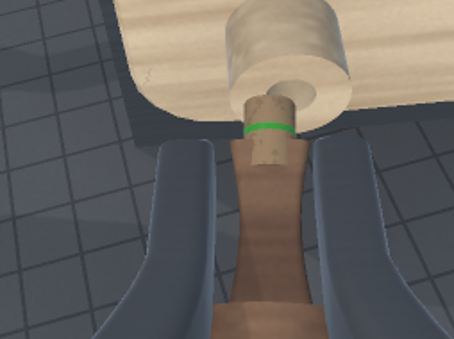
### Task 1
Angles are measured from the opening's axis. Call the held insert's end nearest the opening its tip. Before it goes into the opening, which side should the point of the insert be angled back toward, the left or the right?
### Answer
It should be angled back toward the left.

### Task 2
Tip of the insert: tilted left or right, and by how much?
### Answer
Right by 6°

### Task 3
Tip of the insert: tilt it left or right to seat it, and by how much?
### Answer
Left by 6°

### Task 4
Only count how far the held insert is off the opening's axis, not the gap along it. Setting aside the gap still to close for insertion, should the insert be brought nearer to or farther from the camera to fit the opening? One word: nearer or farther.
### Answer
farther

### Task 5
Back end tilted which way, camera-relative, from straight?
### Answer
Away from the camera.

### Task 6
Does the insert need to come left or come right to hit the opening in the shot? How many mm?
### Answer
Right, 2.6 mm
